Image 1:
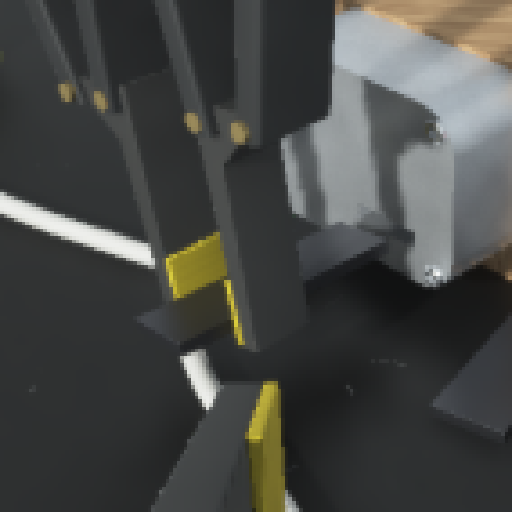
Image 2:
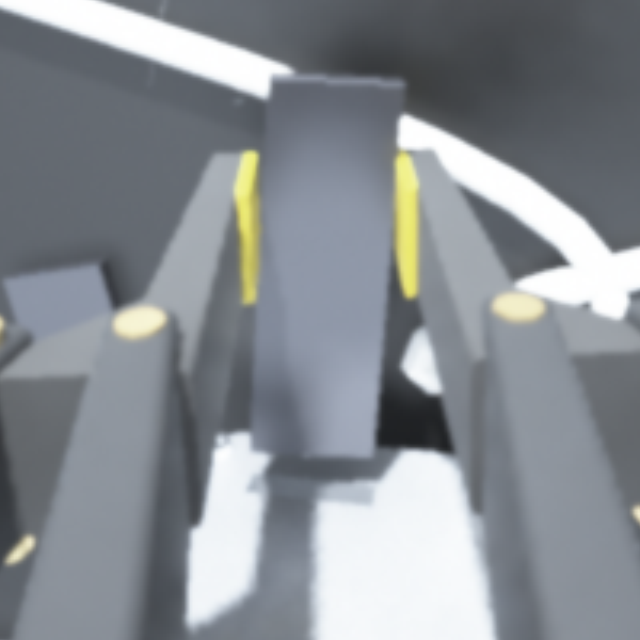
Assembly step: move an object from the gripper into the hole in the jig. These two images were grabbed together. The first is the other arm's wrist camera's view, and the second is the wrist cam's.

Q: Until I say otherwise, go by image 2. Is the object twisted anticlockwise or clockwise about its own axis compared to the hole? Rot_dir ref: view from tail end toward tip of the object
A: anticlockwise
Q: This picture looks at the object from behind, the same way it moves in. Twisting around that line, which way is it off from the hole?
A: Counterclockwise.
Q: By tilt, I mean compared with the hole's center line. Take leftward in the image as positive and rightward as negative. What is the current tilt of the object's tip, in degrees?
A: 3°
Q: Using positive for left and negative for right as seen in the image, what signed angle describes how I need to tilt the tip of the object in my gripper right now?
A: -3°
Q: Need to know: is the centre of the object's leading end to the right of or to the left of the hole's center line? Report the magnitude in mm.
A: 0.0 mm
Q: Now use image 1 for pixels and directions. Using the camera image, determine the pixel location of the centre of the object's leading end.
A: (364, 236)
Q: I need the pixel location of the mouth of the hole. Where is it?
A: (385, 225)
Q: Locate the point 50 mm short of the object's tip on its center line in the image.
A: (209, 312)
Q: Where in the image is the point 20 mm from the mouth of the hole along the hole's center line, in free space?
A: (331, 253)
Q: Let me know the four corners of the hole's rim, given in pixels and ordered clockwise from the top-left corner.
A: (358, 202), (413, 232), (413, 248), (358, 218)
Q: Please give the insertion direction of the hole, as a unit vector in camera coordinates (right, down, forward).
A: [0.69, -0.41, 0.59]
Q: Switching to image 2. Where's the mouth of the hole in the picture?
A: (311, 489)
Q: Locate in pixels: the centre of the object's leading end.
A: (311, 449)
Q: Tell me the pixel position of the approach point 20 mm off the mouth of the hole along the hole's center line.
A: (311, 386)
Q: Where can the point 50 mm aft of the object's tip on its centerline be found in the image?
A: (330, 169)
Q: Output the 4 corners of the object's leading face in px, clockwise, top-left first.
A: (251, 440), (371, 444), (372, 458), (249, 454)
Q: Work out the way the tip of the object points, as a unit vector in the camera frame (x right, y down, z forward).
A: [-0.07, 0.97, 0.24]
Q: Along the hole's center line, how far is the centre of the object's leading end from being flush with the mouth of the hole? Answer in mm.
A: 8.0 mm
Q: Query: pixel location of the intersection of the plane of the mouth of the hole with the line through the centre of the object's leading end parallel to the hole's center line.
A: (311, 489)
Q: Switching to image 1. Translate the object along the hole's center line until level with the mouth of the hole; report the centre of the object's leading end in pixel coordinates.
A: (385, 225)
